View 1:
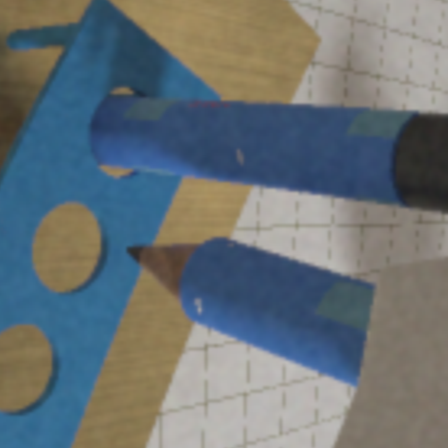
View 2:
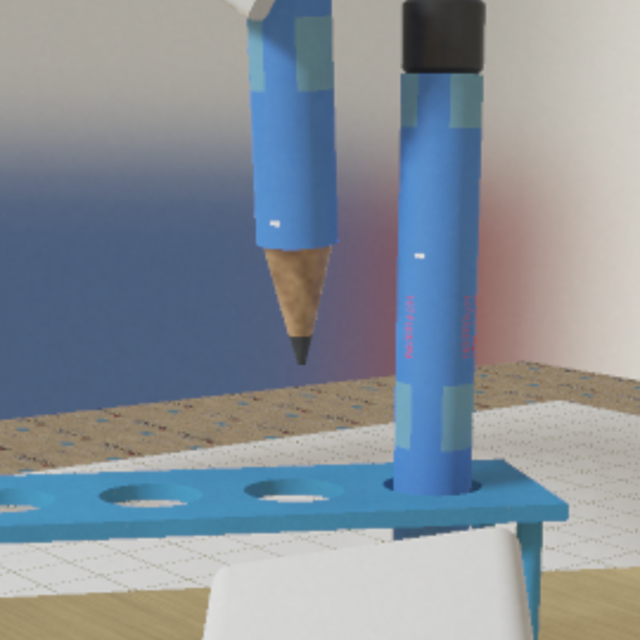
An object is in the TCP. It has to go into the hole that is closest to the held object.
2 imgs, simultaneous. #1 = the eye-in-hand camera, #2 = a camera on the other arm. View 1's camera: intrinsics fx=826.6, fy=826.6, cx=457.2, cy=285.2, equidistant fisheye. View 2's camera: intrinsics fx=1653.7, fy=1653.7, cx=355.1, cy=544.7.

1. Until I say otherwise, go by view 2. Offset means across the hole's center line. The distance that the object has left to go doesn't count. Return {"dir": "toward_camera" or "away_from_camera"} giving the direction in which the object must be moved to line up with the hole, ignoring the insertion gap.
{"dir": "toward_camera"}
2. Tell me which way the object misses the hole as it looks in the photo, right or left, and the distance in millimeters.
Right, 1 millimeter
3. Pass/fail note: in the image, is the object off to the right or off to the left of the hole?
Off to the right
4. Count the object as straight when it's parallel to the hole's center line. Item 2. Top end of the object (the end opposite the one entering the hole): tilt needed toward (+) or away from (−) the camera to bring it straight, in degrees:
-5.0°
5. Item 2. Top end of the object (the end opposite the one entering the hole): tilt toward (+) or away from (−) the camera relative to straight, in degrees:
5.0°
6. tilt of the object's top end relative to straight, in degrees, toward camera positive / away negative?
+5.0°
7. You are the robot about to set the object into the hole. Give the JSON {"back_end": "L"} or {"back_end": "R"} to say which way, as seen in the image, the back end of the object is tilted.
{"back_end": "L"}
